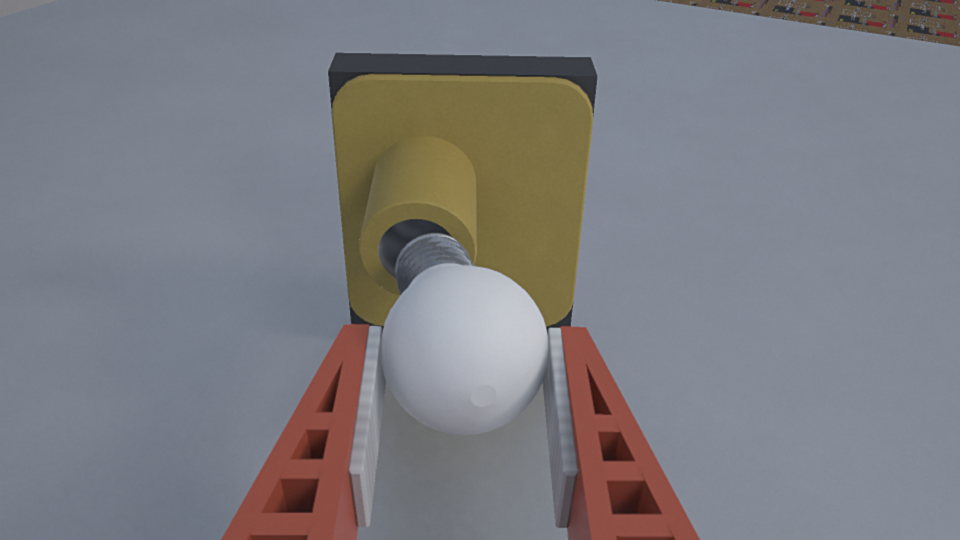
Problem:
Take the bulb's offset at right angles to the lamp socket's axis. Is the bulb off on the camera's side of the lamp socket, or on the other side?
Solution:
the other side

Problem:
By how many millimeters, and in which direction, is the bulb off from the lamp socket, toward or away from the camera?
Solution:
0.8 mm away from the camera

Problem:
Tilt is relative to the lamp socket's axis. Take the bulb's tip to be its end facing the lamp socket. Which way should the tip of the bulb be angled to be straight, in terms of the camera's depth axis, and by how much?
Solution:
Toward the camera, 10°

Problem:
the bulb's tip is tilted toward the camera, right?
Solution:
no

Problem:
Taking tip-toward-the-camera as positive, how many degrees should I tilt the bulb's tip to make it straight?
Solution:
10 degrees

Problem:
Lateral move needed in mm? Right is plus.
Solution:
-3.4 mm

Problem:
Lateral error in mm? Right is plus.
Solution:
3.4 mm

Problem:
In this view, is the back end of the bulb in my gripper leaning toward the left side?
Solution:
No

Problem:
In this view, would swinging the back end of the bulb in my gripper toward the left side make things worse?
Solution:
No
